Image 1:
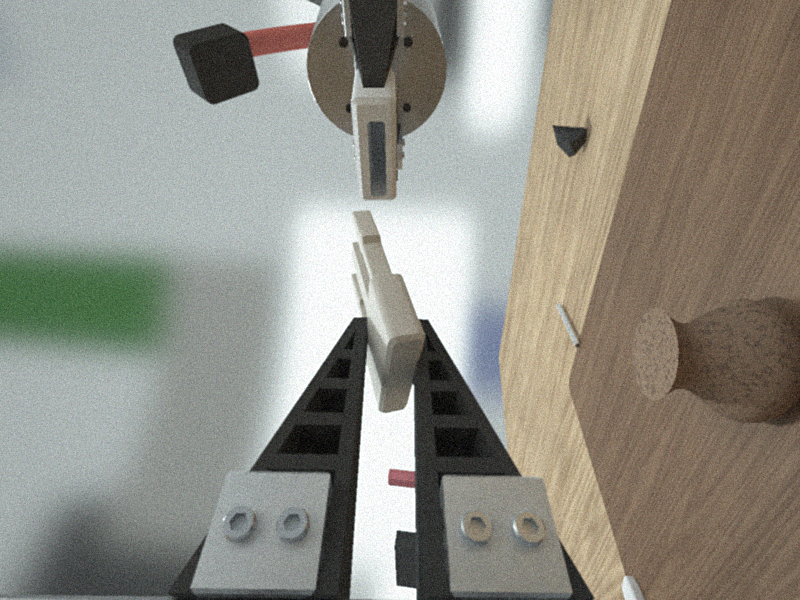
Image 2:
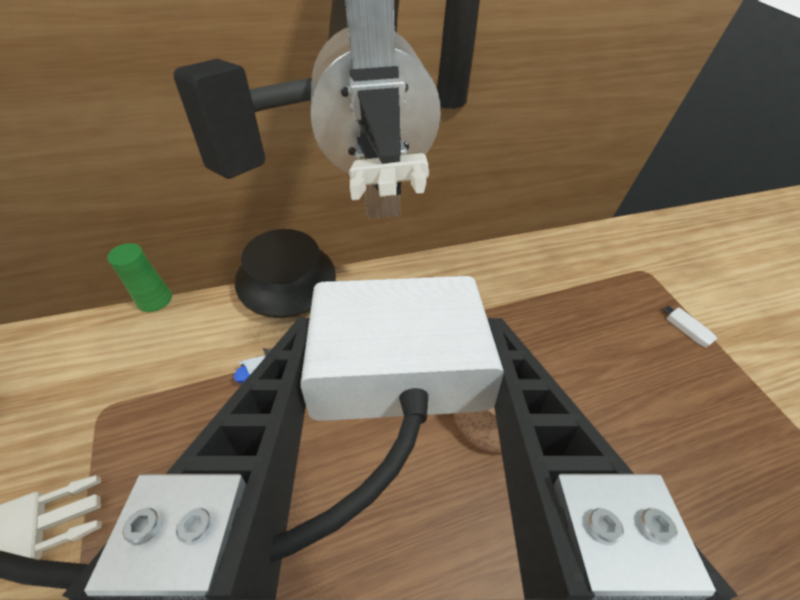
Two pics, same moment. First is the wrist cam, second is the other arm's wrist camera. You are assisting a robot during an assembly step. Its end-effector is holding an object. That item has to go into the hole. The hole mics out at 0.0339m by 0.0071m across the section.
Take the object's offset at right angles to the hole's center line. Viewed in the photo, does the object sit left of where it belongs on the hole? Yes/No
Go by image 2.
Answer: Yes
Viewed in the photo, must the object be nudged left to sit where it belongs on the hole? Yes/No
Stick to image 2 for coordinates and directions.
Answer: No
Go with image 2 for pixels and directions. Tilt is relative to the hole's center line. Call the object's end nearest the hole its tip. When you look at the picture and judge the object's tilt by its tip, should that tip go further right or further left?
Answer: The tip should go further right.
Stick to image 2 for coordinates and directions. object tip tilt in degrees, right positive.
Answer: -3
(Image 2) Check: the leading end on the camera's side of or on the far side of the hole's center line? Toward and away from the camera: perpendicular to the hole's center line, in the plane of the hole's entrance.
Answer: Camera's side
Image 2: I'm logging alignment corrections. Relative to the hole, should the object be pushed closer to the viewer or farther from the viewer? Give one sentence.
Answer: It should be pushed farther from the viewer.
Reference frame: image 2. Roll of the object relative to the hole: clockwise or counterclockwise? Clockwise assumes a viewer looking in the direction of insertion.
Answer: Clockwise
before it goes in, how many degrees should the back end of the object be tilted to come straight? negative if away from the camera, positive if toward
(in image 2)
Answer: +14°
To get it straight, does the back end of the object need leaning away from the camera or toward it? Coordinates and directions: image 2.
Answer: Toward the camera
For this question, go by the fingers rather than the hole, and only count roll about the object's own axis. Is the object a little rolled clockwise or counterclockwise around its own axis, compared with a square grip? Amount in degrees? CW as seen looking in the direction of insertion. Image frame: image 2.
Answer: Clockwise, 4 degrees
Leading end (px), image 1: [359, 247]
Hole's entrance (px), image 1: [377, 161]
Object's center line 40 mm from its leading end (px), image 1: [391, 351]
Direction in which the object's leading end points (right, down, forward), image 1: [-0.26, -0.75, 0.61]
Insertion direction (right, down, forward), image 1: [-0.03, -0.73, 0.68]
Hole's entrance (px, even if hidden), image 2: [403, 298]
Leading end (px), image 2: [387, 189]
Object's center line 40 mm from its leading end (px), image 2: [389, 168]
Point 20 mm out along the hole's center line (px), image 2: [399, 258]
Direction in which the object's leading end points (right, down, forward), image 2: [0.00, 0.48, -0.87]
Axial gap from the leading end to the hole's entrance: 59 mm
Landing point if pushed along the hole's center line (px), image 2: [395, 286]
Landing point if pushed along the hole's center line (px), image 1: [365, 156]
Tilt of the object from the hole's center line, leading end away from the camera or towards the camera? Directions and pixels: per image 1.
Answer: Towards
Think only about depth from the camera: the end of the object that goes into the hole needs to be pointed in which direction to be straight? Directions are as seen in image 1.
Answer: Away from the camera
